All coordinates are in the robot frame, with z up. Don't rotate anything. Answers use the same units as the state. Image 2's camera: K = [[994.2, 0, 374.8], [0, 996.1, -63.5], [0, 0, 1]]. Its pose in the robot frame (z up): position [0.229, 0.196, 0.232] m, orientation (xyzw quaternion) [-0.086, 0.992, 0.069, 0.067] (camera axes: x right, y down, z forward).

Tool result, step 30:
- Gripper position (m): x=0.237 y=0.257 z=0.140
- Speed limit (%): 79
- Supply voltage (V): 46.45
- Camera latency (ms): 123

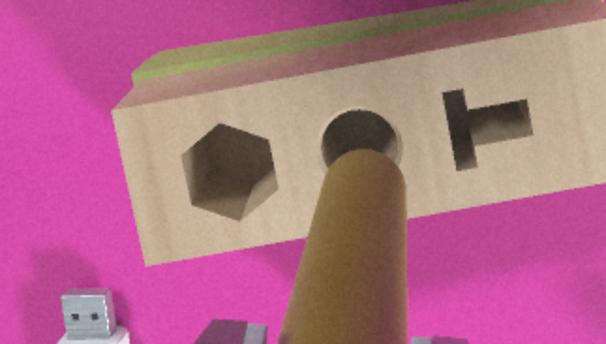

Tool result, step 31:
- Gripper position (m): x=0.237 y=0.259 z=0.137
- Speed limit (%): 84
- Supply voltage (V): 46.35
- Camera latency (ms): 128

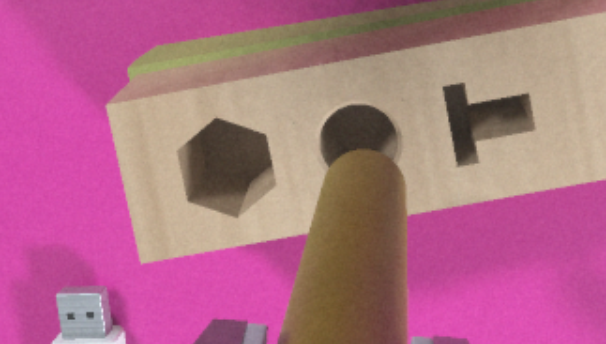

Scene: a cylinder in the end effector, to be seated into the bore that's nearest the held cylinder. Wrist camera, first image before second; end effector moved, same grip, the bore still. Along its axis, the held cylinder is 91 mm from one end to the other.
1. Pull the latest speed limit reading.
84%
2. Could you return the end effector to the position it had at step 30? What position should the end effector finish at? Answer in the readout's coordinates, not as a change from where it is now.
x=0.237 y=0.257 z=0.140
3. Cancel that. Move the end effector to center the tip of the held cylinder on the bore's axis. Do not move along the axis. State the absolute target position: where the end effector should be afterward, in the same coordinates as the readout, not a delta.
x=0.239 y=0.259 z=0.137
